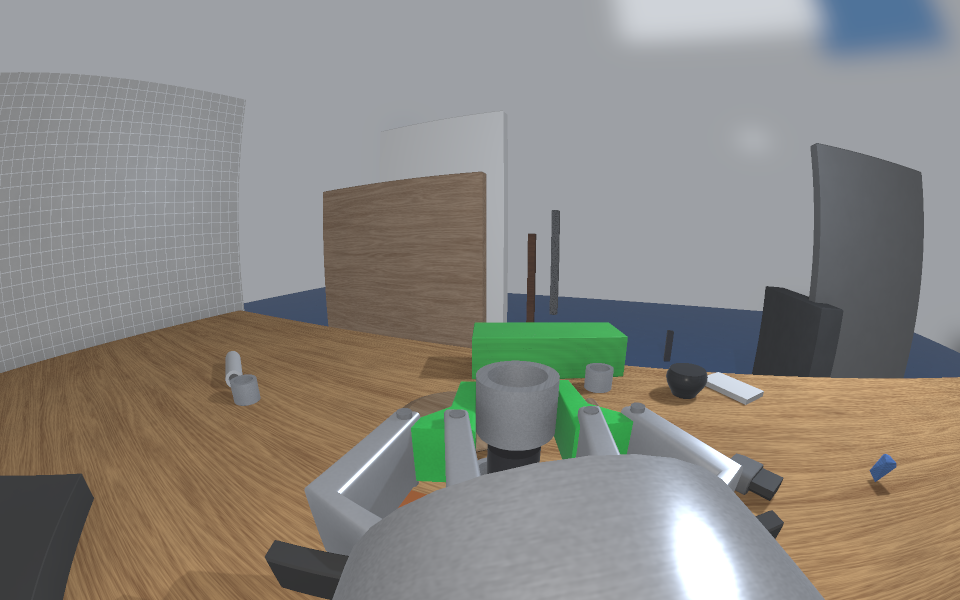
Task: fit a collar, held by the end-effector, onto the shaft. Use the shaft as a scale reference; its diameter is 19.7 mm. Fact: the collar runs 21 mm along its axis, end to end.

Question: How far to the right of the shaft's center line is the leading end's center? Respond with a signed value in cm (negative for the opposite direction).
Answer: 0.02
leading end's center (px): (515, 429)
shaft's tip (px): (514, 444)
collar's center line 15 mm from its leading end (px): (517, 392)
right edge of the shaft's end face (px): (541, 444)
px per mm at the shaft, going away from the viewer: 1.5
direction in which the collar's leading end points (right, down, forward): [0.00, 0.98, 0.18]
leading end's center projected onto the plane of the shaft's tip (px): (514, 444)
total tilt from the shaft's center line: 0°
